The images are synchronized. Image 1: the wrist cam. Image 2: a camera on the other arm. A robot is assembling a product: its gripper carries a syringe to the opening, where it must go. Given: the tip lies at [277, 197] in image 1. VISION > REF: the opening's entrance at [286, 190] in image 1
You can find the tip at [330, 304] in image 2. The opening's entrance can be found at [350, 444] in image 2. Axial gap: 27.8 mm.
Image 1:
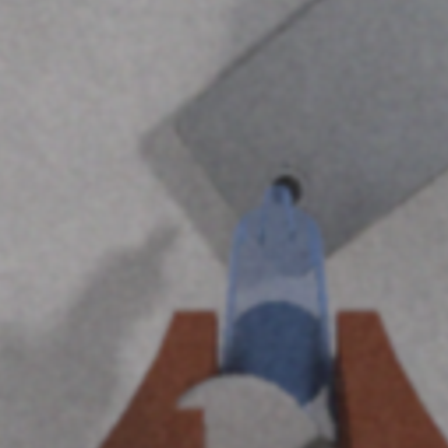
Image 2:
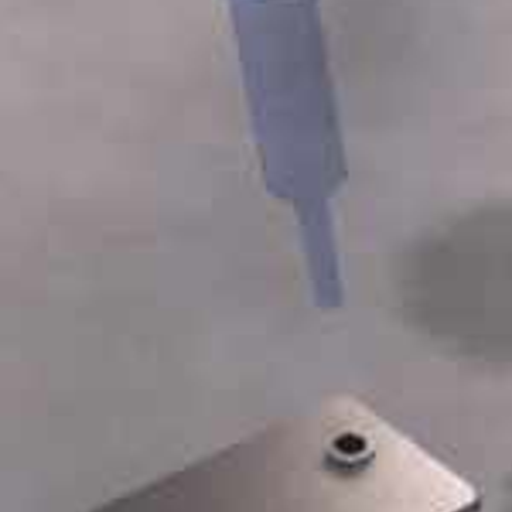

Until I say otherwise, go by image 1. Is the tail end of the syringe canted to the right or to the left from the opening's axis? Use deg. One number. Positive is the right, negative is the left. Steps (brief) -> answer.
Tip at [277, 197]
50 mm back along its center line: [276, 348]
If it were straight, that would be at [187, 223]
The difference has a component of 80.6 px to the right
At about 8.77 px/mm, that's 80.6 / 8.77 = 9.2 mm
Its tail end leans asin(9.2 / 50) = 11° that way, so its tip points to the left
So: 11
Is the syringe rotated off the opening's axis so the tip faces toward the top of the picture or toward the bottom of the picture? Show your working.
Tip at [277, 197]
50 mm back along its center line: [276, 348]
If it were straight, that would be at [187, 223]
The difference has a component of 126.7 px toward the bottom of the picture
At about 8.88 px/mm, that's 126.7 / 8.88 = 14.3 mm
Its tail end leans asin(14.3 / 50) = 17° that way, so its tip points toward the top of the picture
So: up
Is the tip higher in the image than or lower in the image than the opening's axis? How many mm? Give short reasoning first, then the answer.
Tip at [277, 197], opening at [286, 190]
Gap along the axis ≈ 27.8 mm
Pushed straight in, it lands at [307, 188]
Its miss has a component of 2.4 px toward the top of the picture
Scale that way ≈ 5.73 px/mm
Offset = 2.4 / 5.73 = 0.4 mm
So: higher, 0.4 mm
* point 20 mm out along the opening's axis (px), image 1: [263, 197]
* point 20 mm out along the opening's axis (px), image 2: [353, 344]
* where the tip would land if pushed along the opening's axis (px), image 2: [327, 446]
